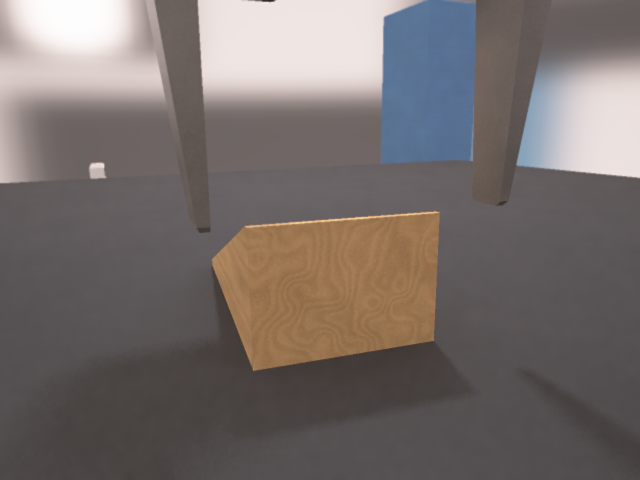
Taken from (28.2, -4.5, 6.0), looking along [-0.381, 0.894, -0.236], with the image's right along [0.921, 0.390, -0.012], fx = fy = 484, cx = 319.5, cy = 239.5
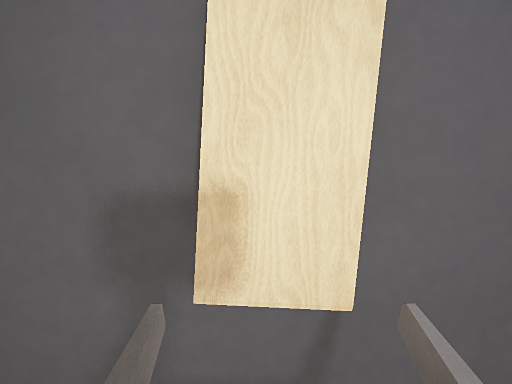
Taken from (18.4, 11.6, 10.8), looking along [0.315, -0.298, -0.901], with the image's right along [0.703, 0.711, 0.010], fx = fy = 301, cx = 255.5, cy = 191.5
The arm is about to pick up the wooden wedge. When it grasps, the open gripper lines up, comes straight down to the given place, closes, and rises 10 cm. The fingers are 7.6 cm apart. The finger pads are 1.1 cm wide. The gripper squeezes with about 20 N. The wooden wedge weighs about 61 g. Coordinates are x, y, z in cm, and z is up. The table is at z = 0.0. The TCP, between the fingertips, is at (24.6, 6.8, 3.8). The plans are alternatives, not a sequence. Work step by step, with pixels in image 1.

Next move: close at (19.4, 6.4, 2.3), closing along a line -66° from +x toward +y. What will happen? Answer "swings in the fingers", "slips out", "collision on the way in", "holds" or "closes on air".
Open fingertips: (212, 229) and (138, 307)
Their height above the table: 2.3 cm
Way in: clear.
Between the pads: nothing. They close 0.5 cm to the side of it.
Answer: closes on air

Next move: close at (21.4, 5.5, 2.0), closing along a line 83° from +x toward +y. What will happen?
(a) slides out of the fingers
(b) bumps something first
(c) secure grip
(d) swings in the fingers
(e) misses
Open fingertips: (96, 338) and (304, 249)
Their height above the table: 2.0 cm
Way in: a finger hits the wooden wedge at (315, 235).
Answer: b
